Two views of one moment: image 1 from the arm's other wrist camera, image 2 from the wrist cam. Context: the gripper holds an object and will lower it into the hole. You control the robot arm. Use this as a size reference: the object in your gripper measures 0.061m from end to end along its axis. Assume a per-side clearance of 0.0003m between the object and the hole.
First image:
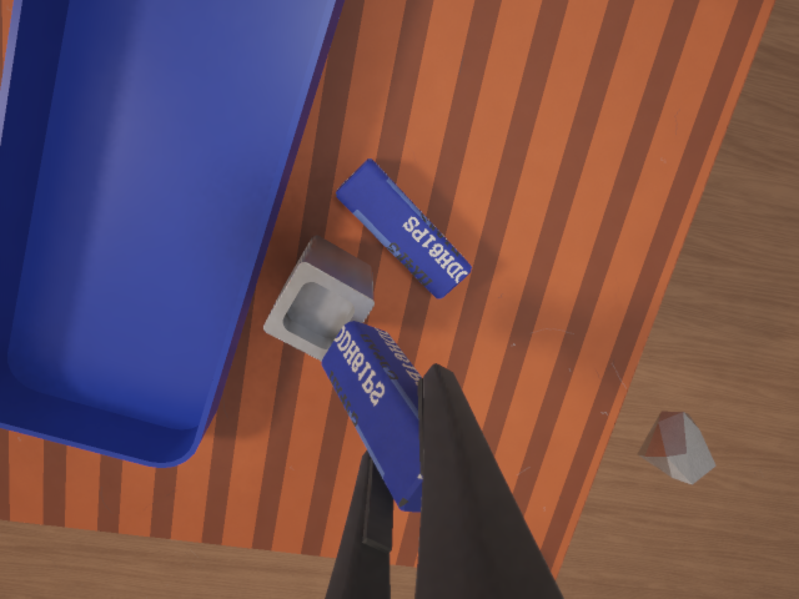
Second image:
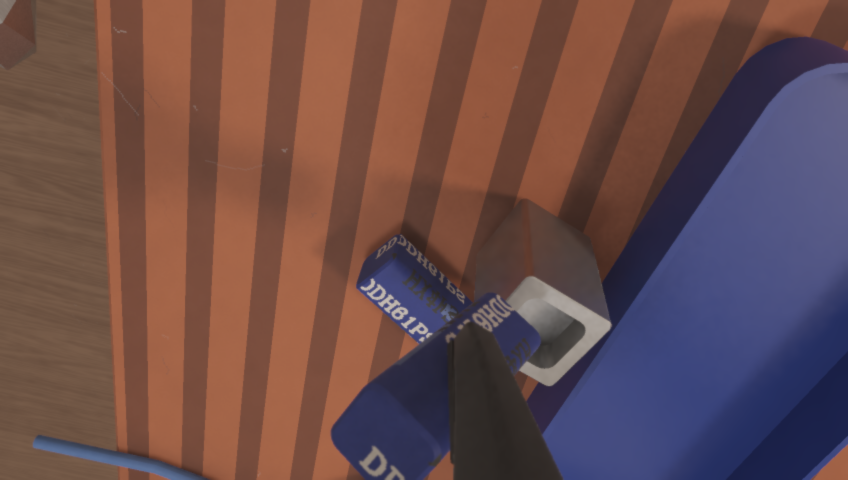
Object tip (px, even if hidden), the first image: (355, 348)
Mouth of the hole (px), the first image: (318, 316)
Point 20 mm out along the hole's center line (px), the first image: (313, 337)
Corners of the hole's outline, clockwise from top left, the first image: (307, 277), (358, 306), (329, 353), (278, 326)
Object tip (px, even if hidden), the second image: (497, 335)
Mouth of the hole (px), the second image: (540, 334)
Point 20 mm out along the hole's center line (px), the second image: (544, 381)
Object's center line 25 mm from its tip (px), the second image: (458, 372)
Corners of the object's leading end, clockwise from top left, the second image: (491, 290), (542, 337), (502, 379), (454, 333)
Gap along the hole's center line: 0.012 m
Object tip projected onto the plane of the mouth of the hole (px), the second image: (497, 310)
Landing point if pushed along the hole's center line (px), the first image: (355, 335)
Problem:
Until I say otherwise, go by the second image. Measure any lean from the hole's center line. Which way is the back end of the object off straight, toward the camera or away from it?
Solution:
Toward the camera, by 17°.
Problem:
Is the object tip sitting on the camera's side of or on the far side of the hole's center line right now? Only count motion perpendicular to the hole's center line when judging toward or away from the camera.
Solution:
Camera's side
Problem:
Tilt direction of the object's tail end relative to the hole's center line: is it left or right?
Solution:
Left
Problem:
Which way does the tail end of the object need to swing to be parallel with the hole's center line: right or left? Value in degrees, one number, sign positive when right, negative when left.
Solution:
20
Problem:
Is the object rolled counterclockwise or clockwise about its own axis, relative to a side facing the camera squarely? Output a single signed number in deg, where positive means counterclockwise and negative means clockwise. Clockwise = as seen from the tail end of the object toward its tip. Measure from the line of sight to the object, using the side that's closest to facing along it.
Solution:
4
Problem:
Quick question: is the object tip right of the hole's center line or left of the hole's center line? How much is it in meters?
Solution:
0.012 m left
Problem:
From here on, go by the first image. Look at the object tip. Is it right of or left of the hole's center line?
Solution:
Right
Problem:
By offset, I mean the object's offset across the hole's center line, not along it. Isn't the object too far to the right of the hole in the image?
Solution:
Yes
